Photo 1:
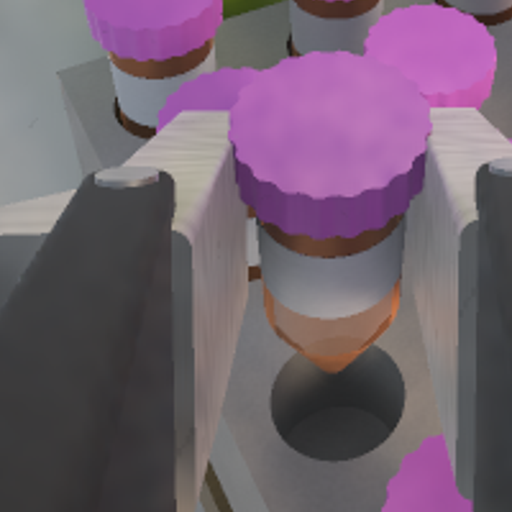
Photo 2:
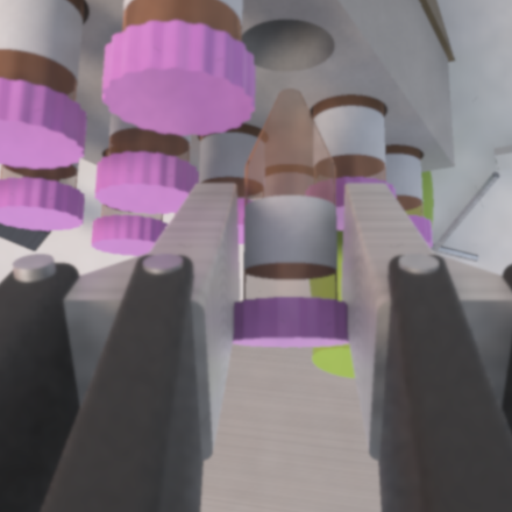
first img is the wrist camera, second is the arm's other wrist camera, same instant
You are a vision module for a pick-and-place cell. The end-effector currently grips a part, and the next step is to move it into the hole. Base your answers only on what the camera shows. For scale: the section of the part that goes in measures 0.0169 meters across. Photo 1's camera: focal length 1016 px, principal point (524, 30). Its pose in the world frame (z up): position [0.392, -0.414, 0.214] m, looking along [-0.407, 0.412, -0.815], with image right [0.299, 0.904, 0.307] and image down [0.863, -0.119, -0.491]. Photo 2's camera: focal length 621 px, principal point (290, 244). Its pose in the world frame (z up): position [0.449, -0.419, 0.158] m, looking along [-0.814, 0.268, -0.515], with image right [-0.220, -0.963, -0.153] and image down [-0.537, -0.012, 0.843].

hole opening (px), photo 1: (338, 396)
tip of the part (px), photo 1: (333, 358)
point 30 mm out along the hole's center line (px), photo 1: (338, 273)
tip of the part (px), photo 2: (290, 93)
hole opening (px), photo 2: (286, 47)
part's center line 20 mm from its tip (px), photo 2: (290, 192)
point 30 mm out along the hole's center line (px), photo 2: (286, 192)
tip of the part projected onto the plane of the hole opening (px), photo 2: (290, 48)
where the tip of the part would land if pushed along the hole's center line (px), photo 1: (333, 394)
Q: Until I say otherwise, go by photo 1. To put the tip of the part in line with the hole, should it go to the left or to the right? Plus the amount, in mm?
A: 0.7 mm right
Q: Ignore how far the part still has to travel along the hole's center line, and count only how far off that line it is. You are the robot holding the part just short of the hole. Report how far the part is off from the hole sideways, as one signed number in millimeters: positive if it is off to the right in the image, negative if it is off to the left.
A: -0.7 mm
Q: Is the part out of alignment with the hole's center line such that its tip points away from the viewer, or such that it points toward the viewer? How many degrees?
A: 0 degrees
